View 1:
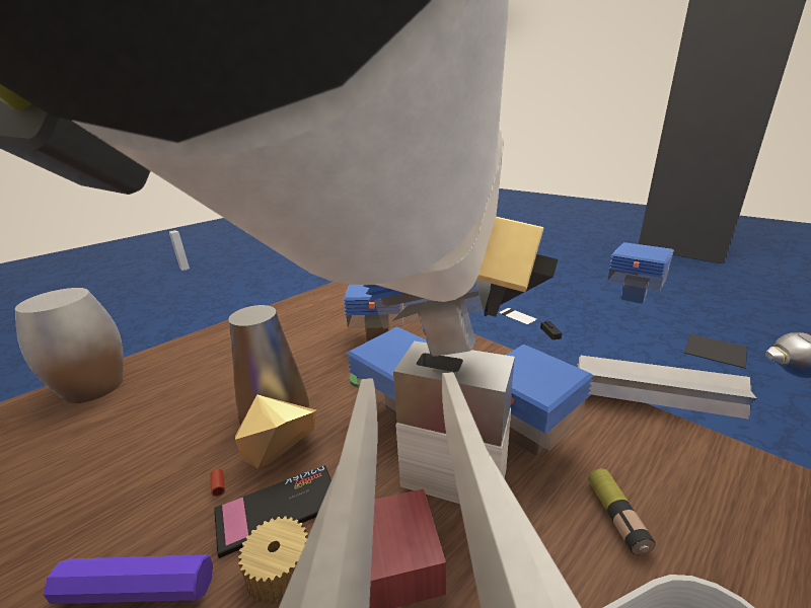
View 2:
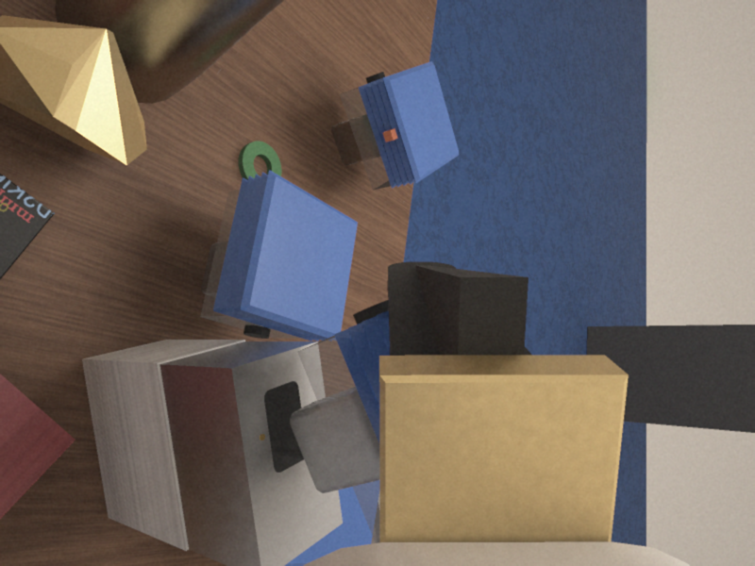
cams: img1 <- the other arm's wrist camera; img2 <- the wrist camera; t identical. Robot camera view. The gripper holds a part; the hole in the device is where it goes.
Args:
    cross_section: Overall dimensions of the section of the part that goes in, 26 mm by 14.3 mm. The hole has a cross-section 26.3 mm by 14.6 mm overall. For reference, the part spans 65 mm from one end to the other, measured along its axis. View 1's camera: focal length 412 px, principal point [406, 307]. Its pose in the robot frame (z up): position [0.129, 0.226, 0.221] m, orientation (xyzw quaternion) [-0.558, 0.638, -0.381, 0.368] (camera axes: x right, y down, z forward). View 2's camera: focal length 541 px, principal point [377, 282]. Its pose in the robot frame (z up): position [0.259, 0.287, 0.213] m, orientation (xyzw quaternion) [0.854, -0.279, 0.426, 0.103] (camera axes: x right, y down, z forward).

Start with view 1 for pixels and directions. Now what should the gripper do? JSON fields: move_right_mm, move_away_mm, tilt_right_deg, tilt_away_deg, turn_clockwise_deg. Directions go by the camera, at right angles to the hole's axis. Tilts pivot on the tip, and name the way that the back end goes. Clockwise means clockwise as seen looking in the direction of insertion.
{"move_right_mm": -8.2, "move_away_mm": -1.8, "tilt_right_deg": 15, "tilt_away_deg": -11, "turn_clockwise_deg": 2}

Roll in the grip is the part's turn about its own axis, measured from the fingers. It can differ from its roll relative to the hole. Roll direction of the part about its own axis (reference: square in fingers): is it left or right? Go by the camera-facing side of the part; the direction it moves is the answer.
left

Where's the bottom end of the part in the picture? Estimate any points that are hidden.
[453, 349]

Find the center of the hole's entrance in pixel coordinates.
[439, 362]

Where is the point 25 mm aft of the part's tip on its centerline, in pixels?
[441, 310]

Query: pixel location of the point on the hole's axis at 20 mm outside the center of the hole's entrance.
[439, 332]

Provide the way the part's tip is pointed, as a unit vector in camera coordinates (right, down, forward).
[0.29, 0.93, 0.23]

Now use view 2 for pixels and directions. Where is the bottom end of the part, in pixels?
[316, 446]

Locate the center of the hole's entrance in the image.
[286, 425]

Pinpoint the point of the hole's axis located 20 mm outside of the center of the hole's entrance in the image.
[332, 432]

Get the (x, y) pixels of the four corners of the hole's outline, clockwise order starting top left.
[262, 391], [297, 379], [308, 457], [275, 475]

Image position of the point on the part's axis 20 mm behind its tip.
[364, 432]

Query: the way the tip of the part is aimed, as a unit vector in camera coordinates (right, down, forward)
[-0.76, 0.37, 0.53]

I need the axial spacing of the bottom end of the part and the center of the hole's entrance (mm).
7.9 mm

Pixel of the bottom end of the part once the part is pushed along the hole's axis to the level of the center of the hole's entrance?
[298, 443]

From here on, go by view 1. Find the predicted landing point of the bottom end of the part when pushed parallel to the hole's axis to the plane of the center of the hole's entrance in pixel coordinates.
[453, 360]
